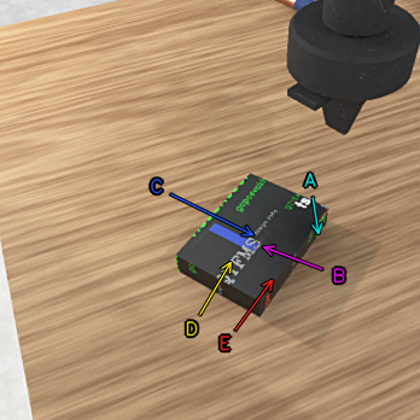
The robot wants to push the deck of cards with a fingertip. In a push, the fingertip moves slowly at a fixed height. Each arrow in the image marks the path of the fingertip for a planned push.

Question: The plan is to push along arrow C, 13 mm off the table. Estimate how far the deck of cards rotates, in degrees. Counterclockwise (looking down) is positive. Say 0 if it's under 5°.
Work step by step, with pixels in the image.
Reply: The push goes from (170, 194) to (252, 234).
In the image, it goes mostly right.
The center of mass is at (254, 238).
The push's line passes through the center of mass.
Pushing right, through the center of mass, slides it with almost no turn.
Answer: 0
